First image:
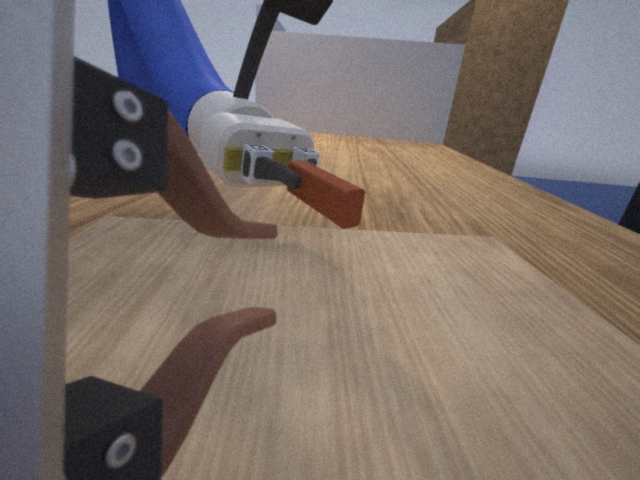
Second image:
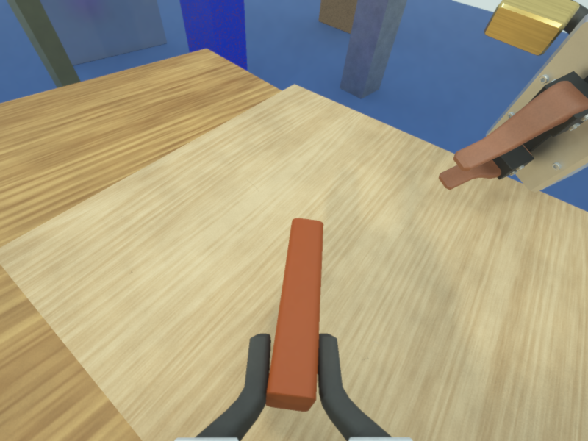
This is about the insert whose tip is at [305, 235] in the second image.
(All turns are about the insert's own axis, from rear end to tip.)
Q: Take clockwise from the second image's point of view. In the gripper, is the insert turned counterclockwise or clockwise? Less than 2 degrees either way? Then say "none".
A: clockwise
